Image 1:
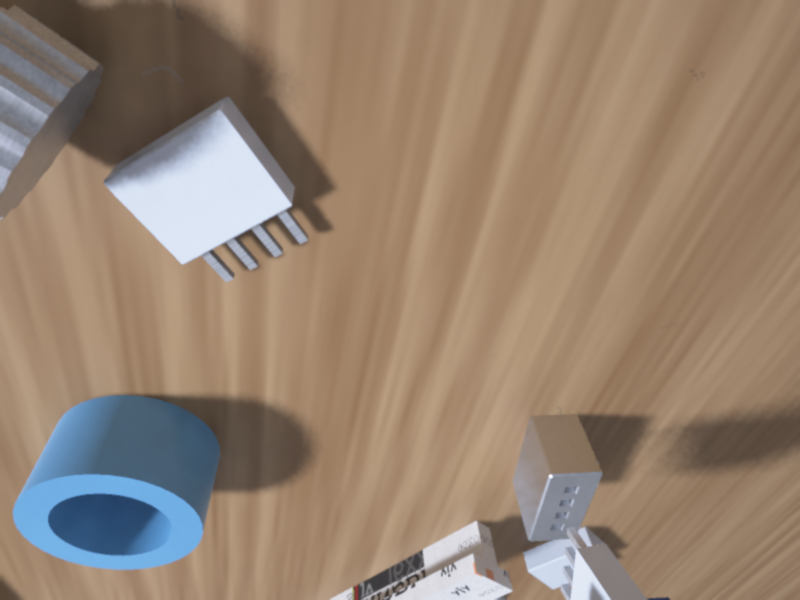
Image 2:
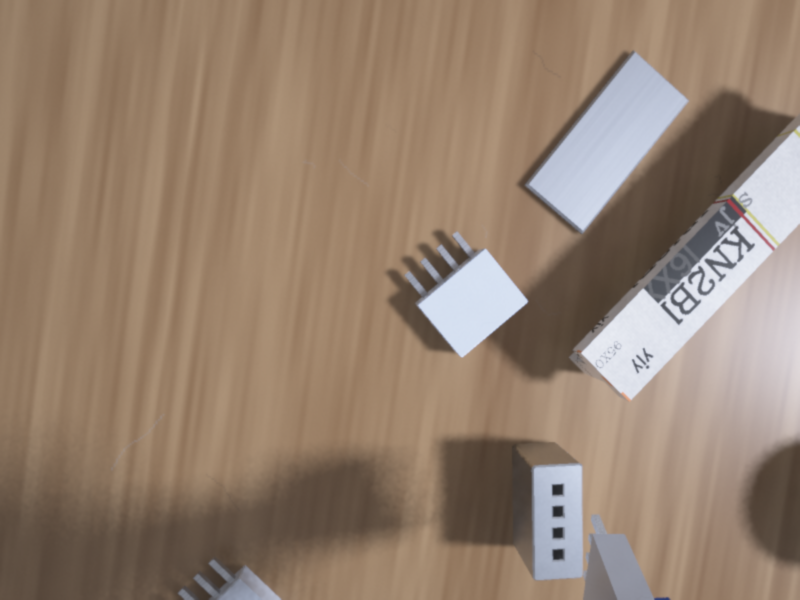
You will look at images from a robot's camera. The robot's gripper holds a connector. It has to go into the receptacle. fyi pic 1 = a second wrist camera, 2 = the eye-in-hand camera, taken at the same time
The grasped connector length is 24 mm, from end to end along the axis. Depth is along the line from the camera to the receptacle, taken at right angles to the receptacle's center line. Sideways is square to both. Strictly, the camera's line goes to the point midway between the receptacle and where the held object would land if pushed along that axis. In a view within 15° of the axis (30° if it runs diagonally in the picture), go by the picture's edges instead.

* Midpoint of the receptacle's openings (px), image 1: (563, 510)
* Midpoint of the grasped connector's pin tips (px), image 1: (567, 559)
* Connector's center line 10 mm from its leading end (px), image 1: (592, 598)
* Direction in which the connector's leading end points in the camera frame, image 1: [-0.20, -0.32, 0.92]
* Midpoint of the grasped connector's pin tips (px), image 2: (590, 545)
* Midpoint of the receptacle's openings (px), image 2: (558, 523)
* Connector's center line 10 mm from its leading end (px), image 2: (605, 586)
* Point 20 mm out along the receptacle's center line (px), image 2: (596, 570)
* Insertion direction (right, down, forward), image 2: [-0.08, -0.05, 1.00]
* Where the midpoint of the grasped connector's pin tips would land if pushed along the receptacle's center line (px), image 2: (570, 521)
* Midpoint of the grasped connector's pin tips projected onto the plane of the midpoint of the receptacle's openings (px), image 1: (551, 510)

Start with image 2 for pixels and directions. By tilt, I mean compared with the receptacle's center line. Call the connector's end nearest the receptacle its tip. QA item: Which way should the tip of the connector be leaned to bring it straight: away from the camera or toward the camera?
The tip should be leaned 10.4° away from the camera.

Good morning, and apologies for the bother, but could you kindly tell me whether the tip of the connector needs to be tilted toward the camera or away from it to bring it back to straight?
Away

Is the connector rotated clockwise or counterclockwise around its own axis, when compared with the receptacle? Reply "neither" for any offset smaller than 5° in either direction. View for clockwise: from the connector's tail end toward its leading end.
neither

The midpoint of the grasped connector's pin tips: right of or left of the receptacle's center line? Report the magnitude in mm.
Right, 2 mm

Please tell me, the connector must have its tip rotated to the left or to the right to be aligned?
To the left.

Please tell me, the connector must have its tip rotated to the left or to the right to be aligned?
To the left.

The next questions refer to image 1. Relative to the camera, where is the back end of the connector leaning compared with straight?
Toward the camera

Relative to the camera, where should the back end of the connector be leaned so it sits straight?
Away from the camera
